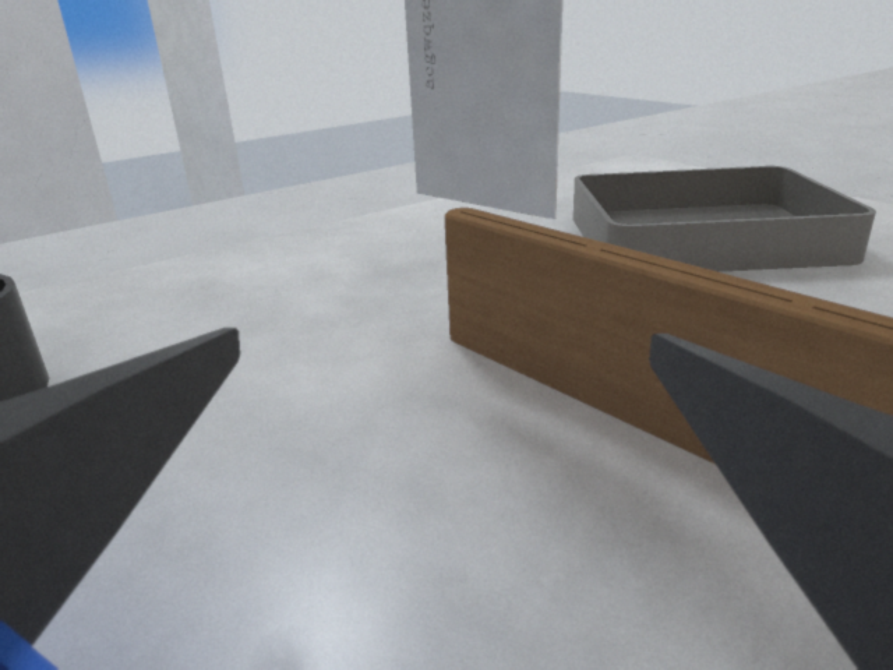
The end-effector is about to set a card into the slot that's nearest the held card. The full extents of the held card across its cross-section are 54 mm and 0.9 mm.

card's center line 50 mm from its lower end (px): (477, 29)
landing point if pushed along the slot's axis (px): (481, 231)
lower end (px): (481, 205)
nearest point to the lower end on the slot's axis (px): (518, 201)
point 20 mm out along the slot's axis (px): (518, 164)
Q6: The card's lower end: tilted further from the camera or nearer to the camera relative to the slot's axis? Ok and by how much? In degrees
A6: 0 deg
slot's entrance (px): (518, 227)
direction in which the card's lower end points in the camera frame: [0.04, 0.89, 0.45]
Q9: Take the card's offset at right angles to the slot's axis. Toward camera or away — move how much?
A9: 3.7 mm away from the camera.
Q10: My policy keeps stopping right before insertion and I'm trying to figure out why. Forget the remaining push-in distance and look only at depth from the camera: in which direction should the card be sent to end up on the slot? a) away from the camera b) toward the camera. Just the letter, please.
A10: a
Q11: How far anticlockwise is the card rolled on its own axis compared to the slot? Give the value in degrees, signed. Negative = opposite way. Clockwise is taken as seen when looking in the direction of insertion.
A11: 7
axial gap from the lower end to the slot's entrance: 8.5 mm
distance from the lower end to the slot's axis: 12.1 mm
